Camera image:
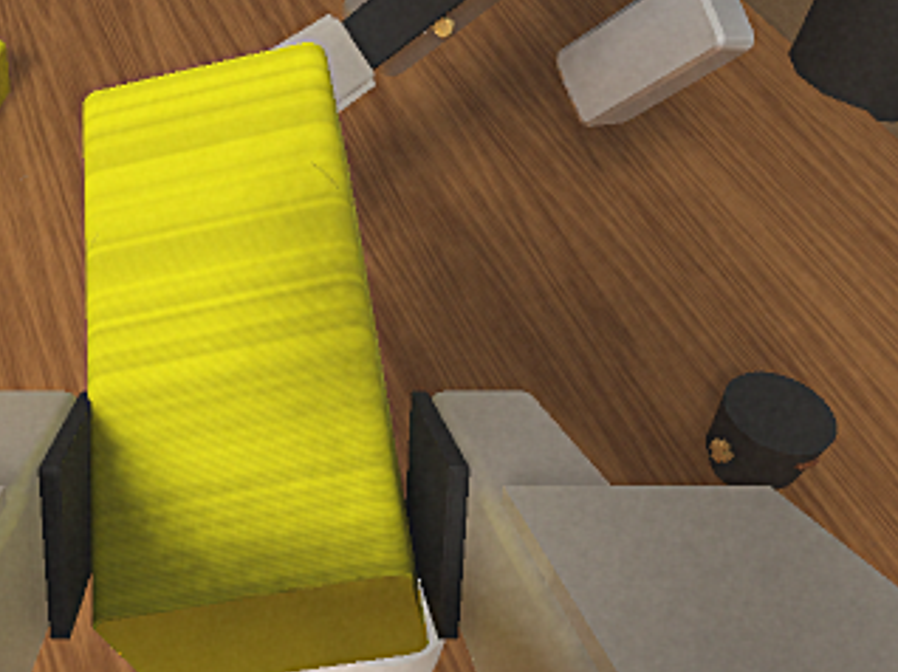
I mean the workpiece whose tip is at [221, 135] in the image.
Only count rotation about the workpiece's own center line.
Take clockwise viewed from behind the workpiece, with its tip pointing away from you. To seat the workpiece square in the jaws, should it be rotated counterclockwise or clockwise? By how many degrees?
Clockwise, 12°
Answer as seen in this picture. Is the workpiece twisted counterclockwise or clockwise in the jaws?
Counterclockwise
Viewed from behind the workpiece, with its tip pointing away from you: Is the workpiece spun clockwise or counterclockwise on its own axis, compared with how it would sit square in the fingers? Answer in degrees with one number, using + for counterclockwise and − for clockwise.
12
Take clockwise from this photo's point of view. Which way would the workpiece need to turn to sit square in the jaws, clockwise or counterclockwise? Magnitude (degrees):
Clockwise, 12°
